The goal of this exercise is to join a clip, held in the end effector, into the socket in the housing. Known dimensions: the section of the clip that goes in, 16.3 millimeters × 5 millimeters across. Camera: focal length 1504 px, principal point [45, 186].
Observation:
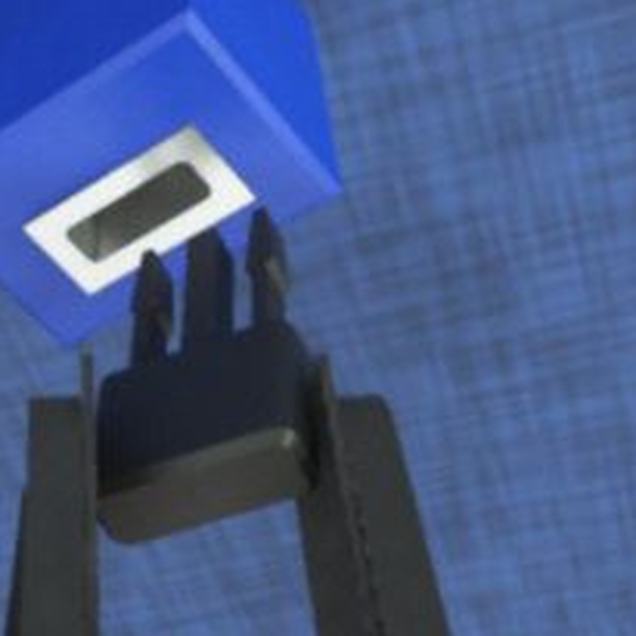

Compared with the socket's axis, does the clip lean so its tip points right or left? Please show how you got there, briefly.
Tip at [211, 246]
30 mm back along its center line: [203, 432]
If it were straight, that would be at [225, 450]
The difference has a component of 21.6 px left
At about 11.01 px/mm, that's 21.6 / 11.01 = 2.0 mm
Its rear end leans asin(2.0 / 30) = 4° that way, so its tip points right
=> right
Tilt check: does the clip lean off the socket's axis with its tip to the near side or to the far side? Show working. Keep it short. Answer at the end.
If it were straight, the clip would be seen about 39° from end-on
It's seen about 34° from end-on
Its rear end leans 39 - 34 = 5° to the near side, so its tip points to the far side
=> far side
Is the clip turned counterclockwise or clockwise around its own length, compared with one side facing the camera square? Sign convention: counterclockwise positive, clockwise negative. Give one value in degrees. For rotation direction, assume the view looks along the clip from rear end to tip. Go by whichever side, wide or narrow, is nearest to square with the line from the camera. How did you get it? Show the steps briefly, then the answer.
Across its tip, its midline runs from [150, 269] to [274, 223]
Square to the camera, that would run from [143, 243] to [280, 250]
So it's rolled about 27° counterclockwise
=> +27
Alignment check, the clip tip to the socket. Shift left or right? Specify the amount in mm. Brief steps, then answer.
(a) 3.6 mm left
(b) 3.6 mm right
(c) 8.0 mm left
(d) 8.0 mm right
Tip at [211, 246], socket at [137, 213]
Gap along the axis ≈ 8.8 mm
Pushed straight in, it lands at [208, 197]
Its miss has a component of 70.9 px right
Scale that way ≈ 8.87 px/mm
Offset = 70.9 / 8.87 = 8.0 mm
=> c
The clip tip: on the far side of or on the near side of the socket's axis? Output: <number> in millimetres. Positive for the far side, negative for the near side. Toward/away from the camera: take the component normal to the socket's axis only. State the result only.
-1.9
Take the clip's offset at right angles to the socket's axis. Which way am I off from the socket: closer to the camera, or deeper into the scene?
Closer to the camera.
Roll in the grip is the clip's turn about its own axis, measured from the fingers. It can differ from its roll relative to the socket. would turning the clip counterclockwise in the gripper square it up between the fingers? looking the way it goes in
no
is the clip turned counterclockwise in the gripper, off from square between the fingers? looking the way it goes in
yes
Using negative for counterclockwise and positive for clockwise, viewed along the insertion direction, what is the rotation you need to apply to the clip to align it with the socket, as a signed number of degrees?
-10°
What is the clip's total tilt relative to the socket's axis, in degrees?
6
